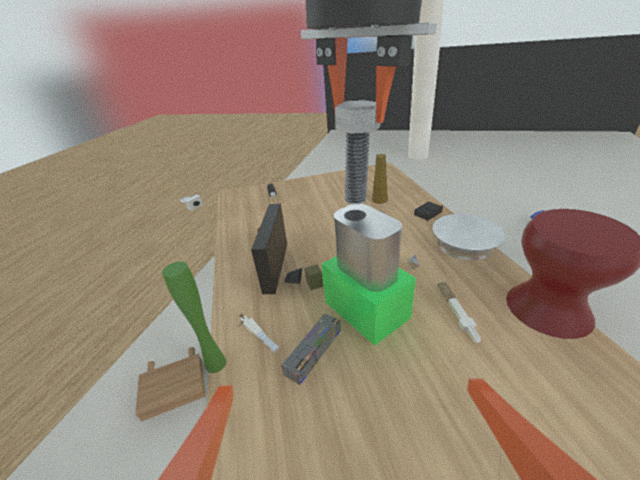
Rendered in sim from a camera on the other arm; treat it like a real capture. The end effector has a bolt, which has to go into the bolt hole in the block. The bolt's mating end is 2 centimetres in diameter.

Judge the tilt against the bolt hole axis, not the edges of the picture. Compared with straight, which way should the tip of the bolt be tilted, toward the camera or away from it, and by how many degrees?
Away from the camera, 3°
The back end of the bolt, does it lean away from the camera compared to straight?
Yes
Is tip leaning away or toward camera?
toward
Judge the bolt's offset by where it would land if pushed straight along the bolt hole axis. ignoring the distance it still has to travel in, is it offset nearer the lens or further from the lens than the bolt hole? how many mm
further from the lens, 6.5 mm
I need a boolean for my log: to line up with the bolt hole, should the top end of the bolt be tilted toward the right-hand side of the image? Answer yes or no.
no
